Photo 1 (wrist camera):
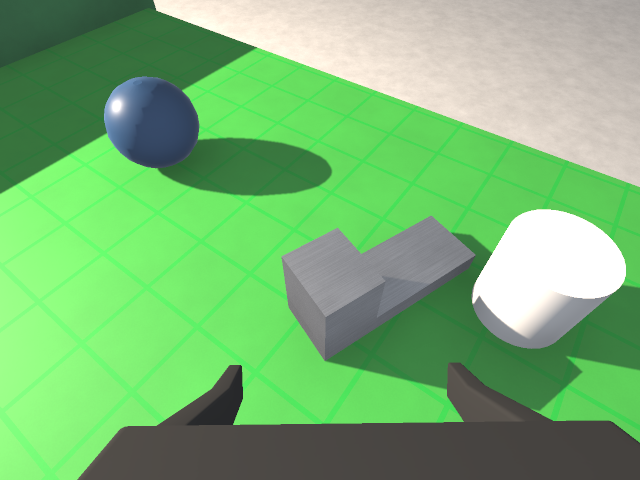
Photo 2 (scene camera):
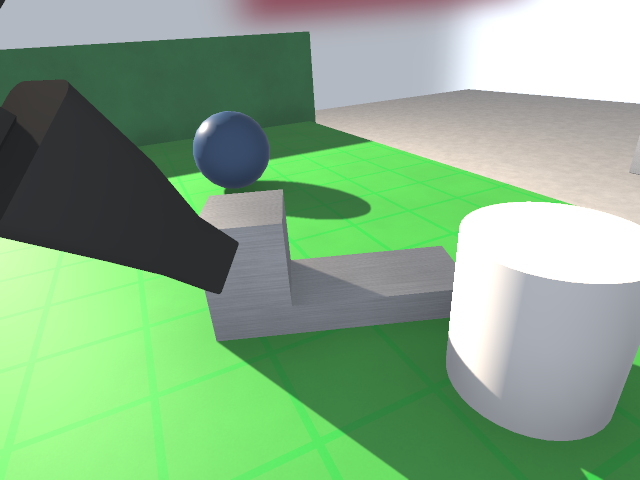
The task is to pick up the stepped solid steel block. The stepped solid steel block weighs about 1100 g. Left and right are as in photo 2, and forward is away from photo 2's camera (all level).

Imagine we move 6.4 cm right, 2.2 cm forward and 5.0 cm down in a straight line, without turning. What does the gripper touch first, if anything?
The stepped solid steel block
